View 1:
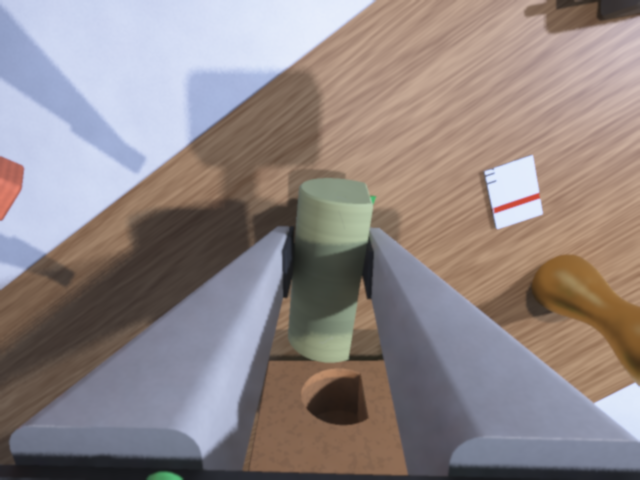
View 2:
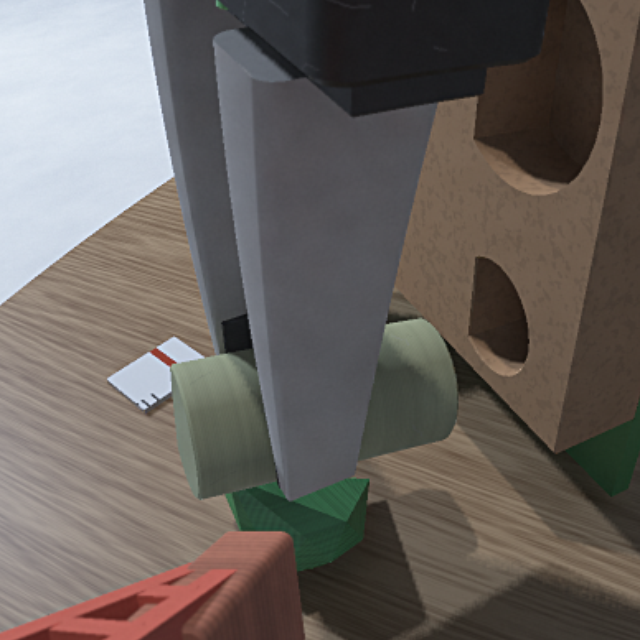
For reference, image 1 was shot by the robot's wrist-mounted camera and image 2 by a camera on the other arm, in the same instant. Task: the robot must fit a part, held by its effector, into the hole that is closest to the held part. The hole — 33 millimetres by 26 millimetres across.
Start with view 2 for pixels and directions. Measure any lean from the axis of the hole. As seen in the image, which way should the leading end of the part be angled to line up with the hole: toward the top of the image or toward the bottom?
top
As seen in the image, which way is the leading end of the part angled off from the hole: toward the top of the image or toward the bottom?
bottom
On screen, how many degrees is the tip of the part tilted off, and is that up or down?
7°, down
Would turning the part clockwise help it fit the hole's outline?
No.
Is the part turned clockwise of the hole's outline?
Yes.
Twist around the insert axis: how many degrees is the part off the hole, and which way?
2°, clockwise
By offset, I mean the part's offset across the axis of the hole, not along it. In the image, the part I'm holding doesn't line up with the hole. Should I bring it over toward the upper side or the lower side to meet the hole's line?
upper
